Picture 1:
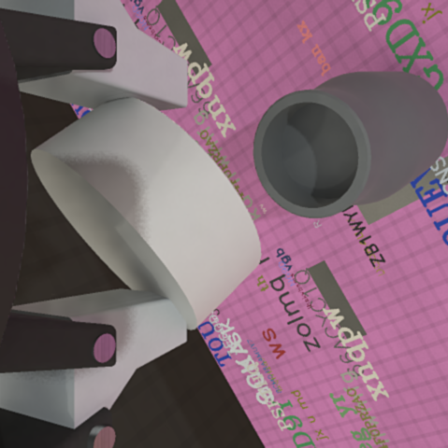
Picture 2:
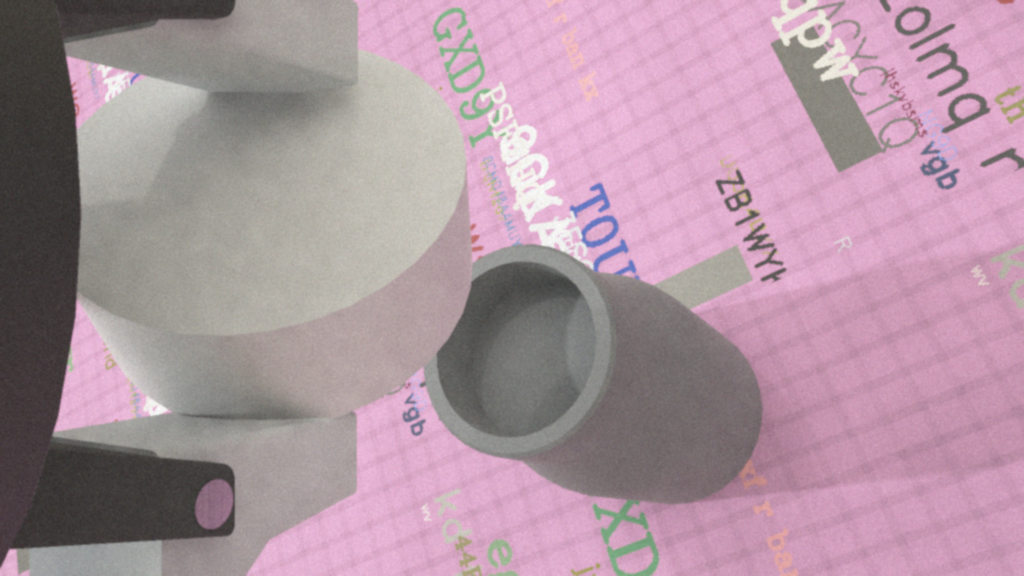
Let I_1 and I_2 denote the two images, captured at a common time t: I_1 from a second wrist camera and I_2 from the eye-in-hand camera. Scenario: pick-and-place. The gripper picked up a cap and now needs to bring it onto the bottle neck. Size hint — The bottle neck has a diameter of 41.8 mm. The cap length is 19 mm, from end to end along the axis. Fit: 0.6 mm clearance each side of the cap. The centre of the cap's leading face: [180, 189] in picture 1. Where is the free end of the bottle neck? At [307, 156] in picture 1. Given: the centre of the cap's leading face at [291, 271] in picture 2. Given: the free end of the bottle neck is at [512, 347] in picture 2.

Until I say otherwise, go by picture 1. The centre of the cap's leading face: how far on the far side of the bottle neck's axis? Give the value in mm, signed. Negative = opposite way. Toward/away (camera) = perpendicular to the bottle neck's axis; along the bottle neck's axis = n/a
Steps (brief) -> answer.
Picture 1: leading end at [180, 189], bottle neck at [307, 156]
Picture 2: leading end at [291, 271], bottle neck at [512, 347]
Let g be the gap along the axis, d the offset away from picture 1's camera, and s the offset downward in picture 1
s ≈ -1.9 mm
In picture 1 it looks 28.3 mm out along the axis: 0.44 g + 0.9 d + 0.01 s = 28.3
In picture 2 it looks 30.3 mm out along the axis: 0.49 g - 0.76 d + 0.43 s = 30.3
Solving: g = 63.9 mm, d = 0.2 mm
So: 0.2
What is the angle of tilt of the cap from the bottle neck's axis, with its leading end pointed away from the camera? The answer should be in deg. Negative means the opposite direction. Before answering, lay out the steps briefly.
If it were straight, the cap would be seen about 41° from end-on
It's seen about 70° from end-on
Its tail end leans 70 - 41 = 29° further from the camera, so its leading end points nearer to the camera
So: -29
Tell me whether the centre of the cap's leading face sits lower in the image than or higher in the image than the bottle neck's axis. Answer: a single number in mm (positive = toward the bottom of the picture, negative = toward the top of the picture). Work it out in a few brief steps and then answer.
Leading end at [180, 189], bottle neck at [307, 156]
Gap along the axis ≈ 63.9 mm
Pushed straight on, it lands at [305, 150]
Its miss has a component of 6.0 px toward the top of the picture
Scale that way ≈ 3.12 px/mm
Offset = 6.0 / 3.12 = 1.9 mm
So: -1.9
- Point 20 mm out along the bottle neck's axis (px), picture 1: [278, 166]
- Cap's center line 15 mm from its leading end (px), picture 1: [127, 234]
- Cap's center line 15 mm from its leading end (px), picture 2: [266, 189]
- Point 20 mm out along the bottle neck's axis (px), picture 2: [460, 326]
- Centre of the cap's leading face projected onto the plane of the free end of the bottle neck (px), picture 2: [514, 356]
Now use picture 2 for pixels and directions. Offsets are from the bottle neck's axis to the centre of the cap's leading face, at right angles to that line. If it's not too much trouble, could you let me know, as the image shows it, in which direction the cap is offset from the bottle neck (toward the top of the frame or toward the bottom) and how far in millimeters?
Toward the bottom of the frame, 1.6 mm
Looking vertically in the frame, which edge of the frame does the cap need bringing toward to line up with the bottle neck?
The top edge
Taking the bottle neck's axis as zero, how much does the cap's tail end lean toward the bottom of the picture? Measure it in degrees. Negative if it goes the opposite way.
-32
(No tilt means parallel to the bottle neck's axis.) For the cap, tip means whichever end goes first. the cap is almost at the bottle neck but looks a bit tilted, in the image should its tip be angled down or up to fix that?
its tip should be angled up.
